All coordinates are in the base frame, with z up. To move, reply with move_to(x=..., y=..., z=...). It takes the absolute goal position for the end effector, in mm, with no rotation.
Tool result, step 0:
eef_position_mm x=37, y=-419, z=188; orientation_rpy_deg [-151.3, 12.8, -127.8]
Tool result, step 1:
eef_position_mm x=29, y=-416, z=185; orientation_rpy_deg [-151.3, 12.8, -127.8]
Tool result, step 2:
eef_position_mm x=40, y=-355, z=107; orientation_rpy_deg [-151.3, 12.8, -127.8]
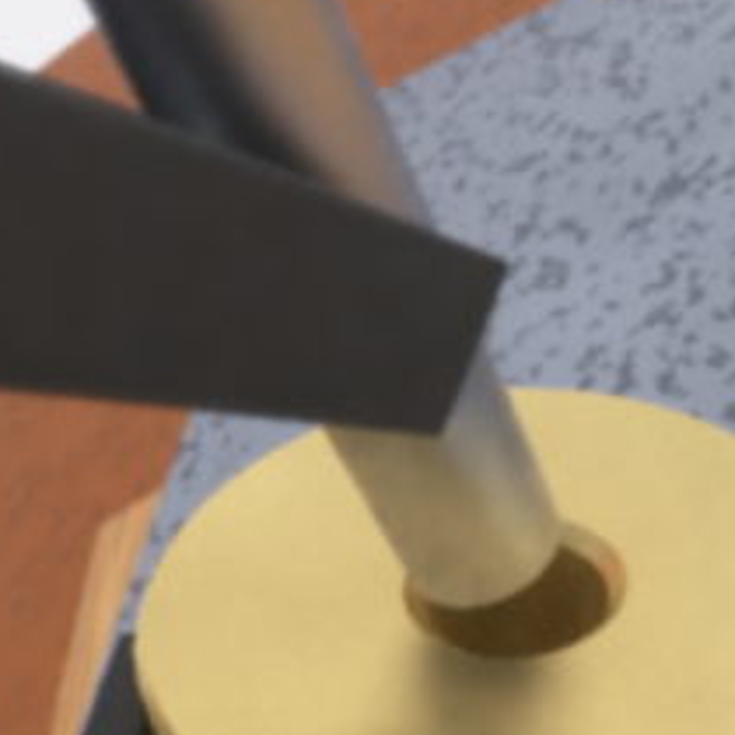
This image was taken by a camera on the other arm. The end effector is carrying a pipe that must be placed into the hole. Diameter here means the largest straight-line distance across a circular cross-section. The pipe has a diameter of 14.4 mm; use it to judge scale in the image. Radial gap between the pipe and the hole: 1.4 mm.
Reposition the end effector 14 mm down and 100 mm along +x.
move_to(x=140, y=-355, z=93)
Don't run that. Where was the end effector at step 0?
x=37, y=-419, z=188
